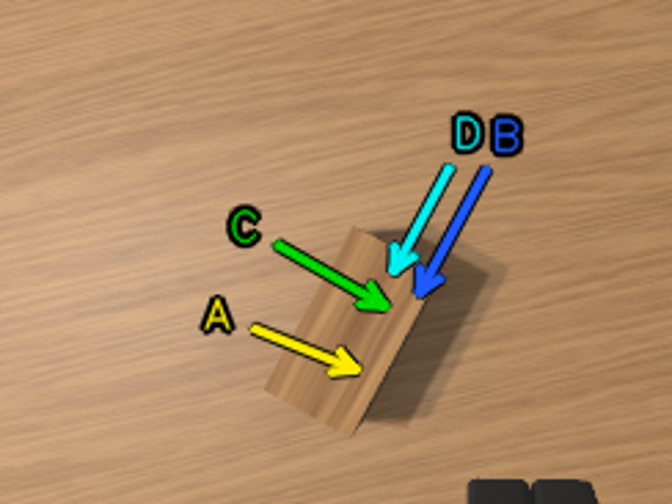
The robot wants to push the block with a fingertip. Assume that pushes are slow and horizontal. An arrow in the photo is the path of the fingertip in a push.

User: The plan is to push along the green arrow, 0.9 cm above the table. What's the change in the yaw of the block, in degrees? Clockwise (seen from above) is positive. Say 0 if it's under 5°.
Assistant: 50
